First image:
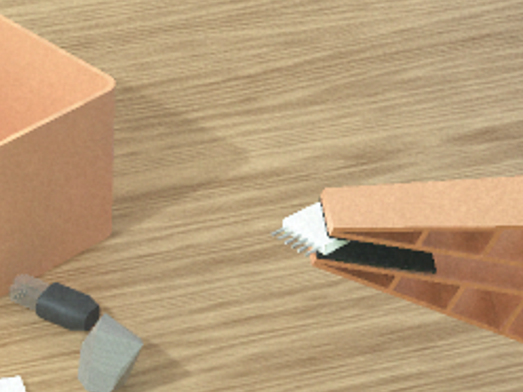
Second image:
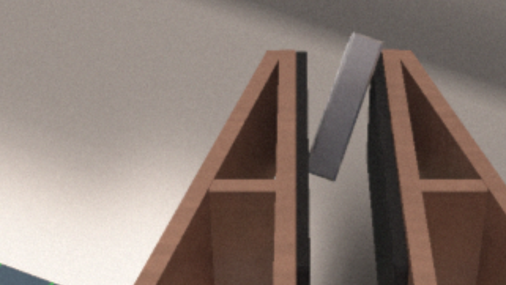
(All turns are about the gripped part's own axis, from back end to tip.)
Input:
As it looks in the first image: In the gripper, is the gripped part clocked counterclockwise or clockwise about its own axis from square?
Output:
Counterclockwise

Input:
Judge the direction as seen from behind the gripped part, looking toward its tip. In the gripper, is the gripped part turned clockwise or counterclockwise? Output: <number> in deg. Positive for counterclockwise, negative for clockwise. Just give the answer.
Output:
-19.2

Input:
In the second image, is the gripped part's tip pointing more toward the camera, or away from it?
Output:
Away

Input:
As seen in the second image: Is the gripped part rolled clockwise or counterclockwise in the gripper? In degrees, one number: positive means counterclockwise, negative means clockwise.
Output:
-19.2

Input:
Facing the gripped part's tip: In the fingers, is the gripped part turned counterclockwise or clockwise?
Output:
Counterclockwise
